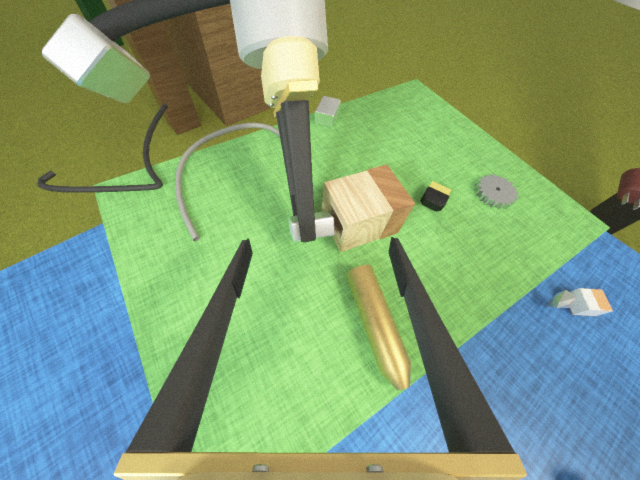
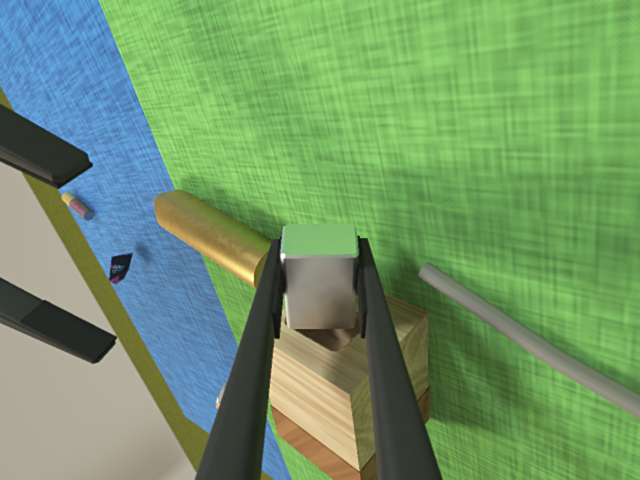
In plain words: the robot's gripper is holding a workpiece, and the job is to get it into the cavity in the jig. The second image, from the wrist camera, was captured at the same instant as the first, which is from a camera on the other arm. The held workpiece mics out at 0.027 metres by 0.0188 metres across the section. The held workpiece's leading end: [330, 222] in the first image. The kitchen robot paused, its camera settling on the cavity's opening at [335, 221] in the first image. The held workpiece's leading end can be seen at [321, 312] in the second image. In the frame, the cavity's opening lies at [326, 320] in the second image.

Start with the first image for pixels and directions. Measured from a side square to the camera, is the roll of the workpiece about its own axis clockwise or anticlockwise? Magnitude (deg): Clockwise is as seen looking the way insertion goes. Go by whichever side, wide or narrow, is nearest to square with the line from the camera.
16 degrees clockwise
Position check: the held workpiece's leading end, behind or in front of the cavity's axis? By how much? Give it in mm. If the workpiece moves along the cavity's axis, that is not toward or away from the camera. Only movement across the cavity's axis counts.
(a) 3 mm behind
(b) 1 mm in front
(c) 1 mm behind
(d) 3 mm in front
b
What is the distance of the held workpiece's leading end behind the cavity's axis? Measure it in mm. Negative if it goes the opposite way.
-1
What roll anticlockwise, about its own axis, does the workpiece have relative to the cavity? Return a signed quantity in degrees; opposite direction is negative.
41
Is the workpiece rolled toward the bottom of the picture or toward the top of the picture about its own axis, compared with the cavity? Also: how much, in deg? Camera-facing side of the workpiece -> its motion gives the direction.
41 degrees up
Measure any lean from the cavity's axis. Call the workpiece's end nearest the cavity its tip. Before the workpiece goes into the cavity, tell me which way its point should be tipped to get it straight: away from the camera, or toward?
Away
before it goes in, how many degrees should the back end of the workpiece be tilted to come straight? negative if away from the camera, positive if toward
+3°
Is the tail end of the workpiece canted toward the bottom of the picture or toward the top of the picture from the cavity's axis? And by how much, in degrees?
8 degrees up
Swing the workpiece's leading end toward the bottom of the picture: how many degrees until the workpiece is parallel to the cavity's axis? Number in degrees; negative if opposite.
-8
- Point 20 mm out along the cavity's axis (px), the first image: [316, 227]
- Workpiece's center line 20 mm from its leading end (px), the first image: [310, 226]
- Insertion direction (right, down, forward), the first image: [0.92, -0.30, 0.24]
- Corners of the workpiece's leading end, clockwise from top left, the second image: [291, 297], [351, 296], [353, 328], [289, 328]
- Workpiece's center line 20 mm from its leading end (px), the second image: [320, 277]
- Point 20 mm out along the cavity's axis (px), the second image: [320, 283]
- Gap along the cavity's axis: 5 mm
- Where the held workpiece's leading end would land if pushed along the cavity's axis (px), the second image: [322, 321]
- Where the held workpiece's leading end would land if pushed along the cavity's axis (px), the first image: [335, 221]
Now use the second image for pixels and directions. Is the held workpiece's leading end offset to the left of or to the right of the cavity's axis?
Left
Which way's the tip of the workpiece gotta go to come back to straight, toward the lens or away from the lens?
Toward
